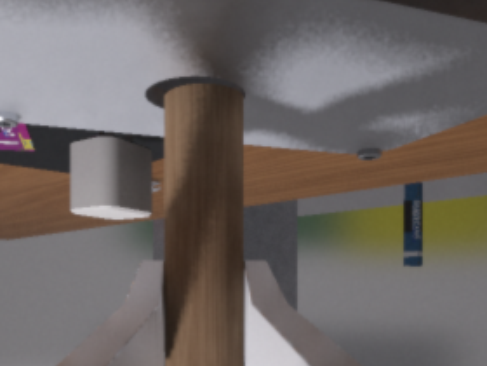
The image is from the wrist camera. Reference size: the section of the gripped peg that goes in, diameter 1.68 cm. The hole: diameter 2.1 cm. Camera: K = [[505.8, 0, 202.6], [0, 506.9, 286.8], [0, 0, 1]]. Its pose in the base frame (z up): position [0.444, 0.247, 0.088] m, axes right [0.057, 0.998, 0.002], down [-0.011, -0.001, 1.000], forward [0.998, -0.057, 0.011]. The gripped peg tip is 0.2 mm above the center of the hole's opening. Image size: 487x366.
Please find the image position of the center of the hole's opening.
(195, 96)

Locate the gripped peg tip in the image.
(203, 98)

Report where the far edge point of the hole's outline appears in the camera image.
(195, 113)

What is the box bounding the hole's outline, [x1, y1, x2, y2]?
[145, 76, 245, 113]

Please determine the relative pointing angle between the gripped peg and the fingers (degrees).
58

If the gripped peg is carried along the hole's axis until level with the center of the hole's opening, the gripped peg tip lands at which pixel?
(203, 98)

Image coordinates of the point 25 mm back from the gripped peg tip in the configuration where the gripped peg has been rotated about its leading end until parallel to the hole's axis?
(203, 217)

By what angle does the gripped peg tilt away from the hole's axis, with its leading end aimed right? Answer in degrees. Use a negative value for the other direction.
0

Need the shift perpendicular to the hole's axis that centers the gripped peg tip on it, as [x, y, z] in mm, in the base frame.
[-1.1, -1.7, 0.0]

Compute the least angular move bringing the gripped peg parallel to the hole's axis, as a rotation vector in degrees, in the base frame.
[0, 0, 0]

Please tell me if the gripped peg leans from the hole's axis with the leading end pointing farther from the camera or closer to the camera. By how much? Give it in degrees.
0 degrees
